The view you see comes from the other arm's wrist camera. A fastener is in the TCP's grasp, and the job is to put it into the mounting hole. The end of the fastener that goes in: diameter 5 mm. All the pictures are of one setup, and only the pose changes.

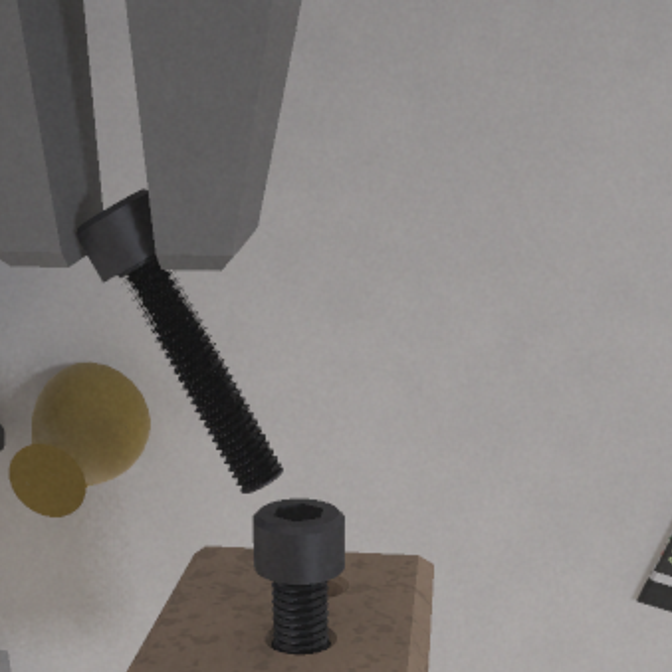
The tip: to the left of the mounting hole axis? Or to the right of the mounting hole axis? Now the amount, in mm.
5.1 mm left
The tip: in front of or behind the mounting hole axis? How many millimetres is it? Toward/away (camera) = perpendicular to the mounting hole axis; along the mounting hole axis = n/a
6.9 mm behind
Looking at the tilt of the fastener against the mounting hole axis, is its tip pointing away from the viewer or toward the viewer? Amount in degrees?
3.5° toward

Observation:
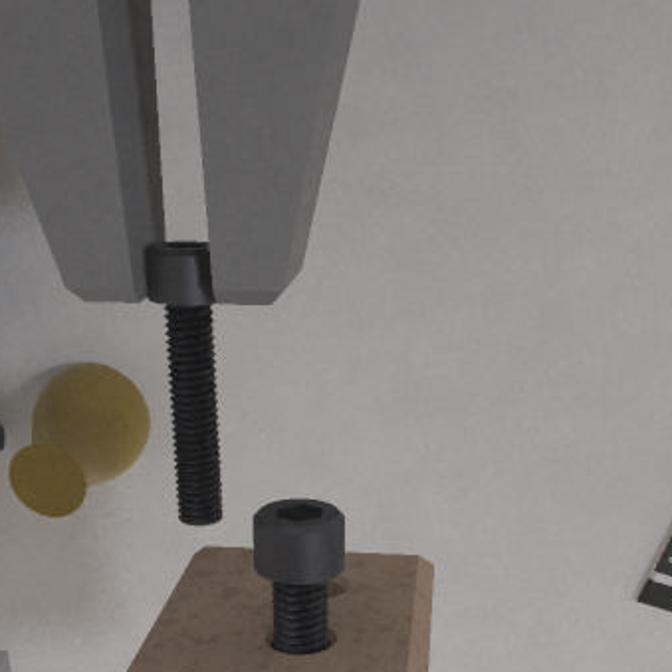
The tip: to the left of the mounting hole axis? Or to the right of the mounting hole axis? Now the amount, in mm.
11.7 mm left
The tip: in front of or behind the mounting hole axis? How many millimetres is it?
15.9 mm behind
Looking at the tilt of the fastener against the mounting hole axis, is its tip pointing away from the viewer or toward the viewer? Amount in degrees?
0.2° toward

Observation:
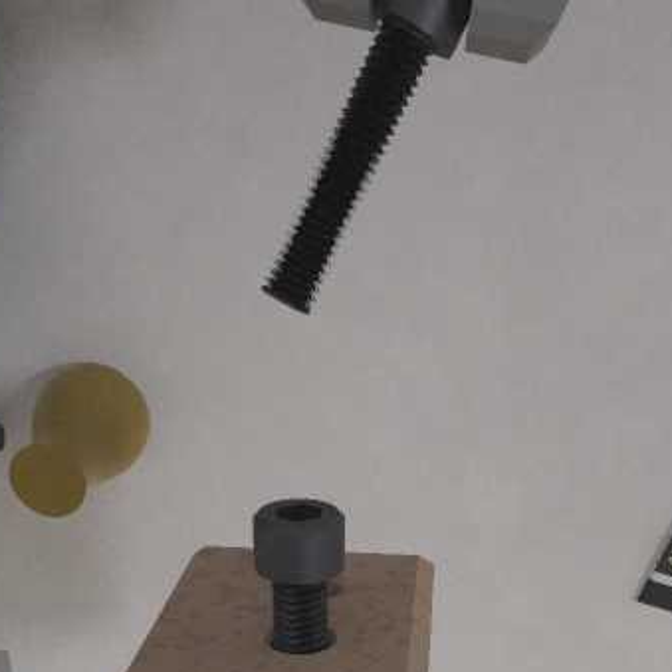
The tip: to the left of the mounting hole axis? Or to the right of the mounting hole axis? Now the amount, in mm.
2.5 mm left
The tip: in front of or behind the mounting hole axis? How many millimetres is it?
3.4 mm behind
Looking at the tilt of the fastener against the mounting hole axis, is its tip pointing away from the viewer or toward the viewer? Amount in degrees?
5.2° toward

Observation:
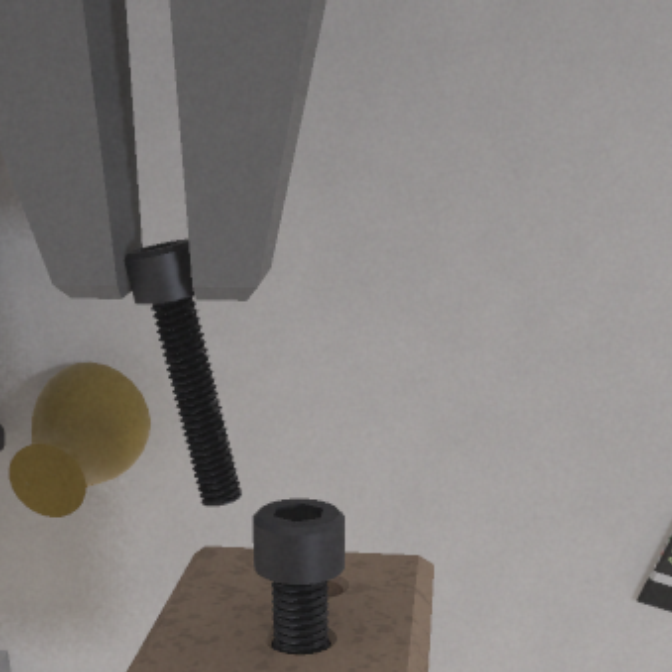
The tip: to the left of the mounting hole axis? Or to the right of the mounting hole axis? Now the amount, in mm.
9.7 mm left
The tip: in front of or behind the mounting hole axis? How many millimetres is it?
23.7 mm behind
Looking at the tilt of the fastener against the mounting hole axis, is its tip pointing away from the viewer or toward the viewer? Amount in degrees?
1.5° toward

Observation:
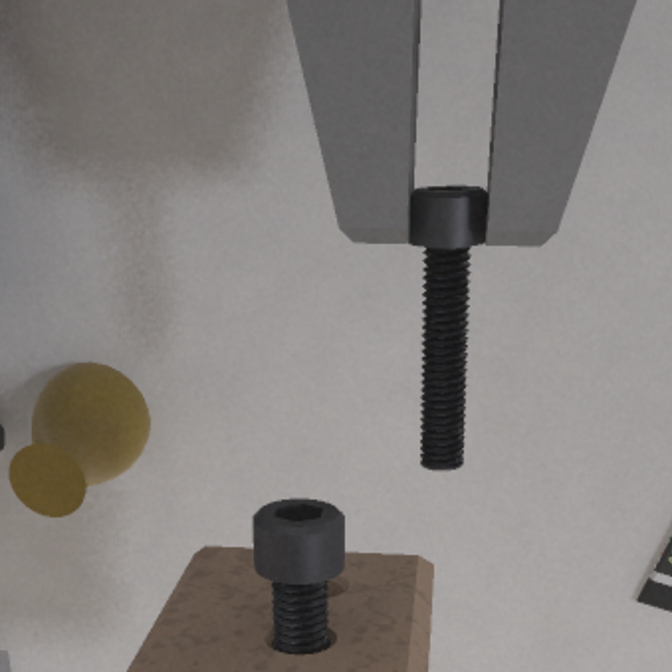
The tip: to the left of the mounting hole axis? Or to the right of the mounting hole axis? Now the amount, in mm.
12.8 mm right
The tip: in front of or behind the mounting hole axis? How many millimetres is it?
20.3 mm behind
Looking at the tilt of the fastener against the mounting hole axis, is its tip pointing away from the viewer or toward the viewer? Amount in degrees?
0.0°
